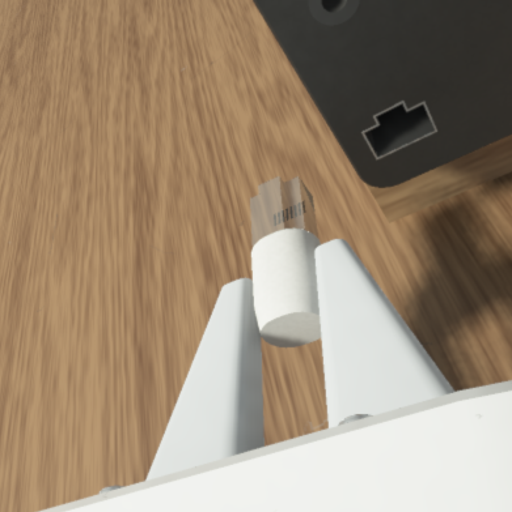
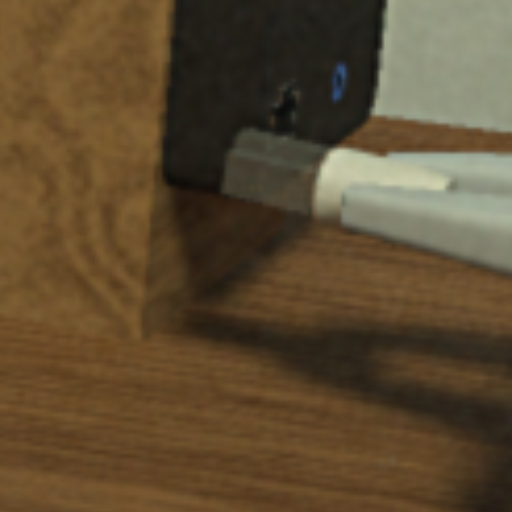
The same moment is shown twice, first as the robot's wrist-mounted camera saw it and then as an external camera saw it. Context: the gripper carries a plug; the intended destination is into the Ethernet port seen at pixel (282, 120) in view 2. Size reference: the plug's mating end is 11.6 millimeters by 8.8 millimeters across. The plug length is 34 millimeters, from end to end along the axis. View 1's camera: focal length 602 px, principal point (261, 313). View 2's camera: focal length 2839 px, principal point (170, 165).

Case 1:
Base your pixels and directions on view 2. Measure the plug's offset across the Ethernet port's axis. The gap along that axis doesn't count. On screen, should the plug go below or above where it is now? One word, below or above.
above

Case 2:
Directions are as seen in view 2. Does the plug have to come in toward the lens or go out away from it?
out

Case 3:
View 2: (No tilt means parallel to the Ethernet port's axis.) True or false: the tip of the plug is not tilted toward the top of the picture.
False
